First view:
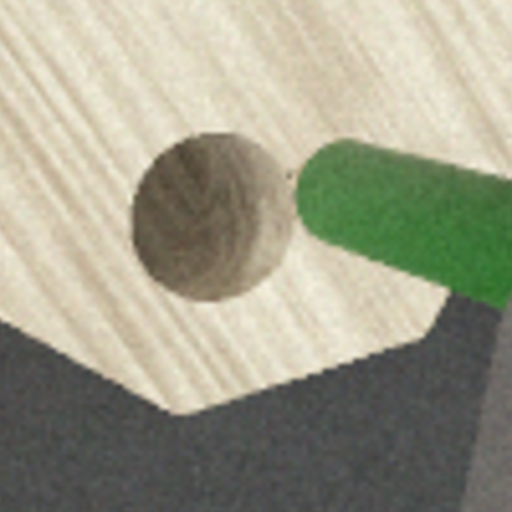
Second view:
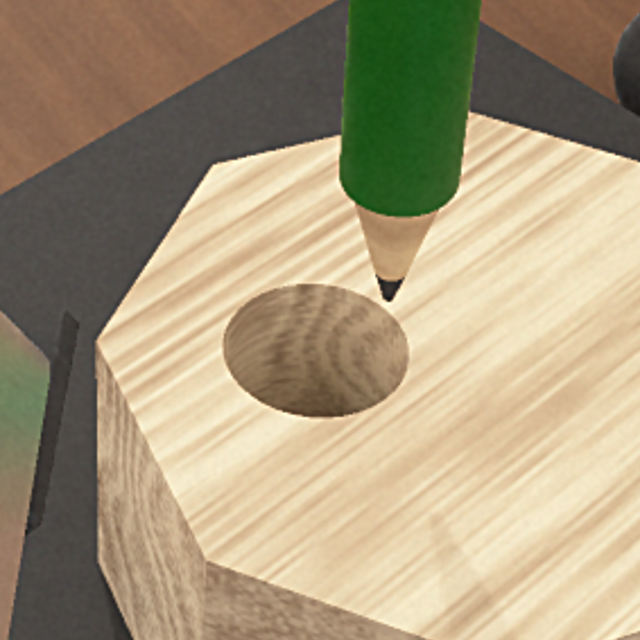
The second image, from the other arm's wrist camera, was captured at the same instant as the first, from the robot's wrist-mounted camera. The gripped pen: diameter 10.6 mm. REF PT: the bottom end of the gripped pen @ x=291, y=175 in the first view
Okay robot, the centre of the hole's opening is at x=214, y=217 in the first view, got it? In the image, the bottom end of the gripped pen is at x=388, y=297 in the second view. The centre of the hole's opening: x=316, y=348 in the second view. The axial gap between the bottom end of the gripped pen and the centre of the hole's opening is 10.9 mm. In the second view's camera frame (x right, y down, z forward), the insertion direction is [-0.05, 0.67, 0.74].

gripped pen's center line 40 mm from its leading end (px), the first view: x=452, y=226
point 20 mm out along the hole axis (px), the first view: x=278, y=235
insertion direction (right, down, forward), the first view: [-0.52, 0.00, 0.85]
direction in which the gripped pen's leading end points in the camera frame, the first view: [-0.53, -0.04, 0.85]
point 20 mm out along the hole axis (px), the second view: x=332, y=195
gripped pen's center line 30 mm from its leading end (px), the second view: x=411, y=38
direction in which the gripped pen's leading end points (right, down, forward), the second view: [-0.02, 0.66, 0.75]
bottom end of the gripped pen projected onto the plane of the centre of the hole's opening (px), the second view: x=377, y=378
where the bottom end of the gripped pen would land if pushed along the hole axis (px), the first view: x=256, y=168
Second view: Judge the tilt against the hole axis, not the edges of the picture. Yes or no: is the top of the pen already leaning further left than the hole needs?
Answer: yes
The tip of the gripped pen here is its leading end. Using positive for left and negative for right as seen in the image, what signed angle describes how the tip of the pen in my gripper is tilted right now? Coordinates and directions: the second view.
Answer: -2°
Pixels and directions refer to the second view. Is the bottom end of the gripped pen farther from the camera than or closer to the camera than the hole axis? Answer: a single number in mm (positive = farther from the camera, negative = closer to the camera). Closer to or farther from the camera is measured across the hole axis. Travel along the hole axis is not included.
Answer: -3
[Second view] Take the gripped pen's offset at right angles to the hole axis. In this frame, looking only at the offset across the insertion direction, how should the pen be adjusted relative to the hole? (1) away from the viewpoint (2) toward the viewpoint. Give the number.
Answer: 1
